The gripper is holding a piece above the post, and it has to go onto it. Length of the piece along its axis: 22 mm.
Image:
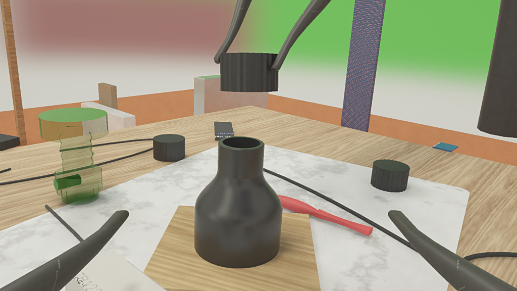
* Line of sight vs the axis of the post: 73 degrees
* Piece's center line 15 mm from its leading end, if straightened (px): [250, 65]

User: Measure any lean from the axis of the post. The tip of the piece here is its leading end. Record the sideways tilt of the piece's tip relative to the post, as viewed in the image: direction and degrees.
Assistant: Right, 2°

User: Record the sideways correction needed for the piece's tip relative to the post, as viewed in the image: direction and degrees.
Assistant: Left, 2°
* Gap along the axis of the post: 33 mm
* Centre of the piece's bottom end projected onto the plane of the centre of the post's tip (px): [246, 143]
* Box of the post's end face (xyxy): [219, 136, 263, 149]

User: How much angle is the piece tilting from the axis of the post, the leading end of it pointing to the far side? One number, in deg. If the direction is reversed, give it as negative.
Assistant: -7

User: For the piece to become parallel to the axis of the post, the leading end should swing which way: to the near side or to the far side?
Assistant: Far side
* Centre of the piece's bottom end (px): [249, 90]
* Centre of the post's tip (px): [241, 142]
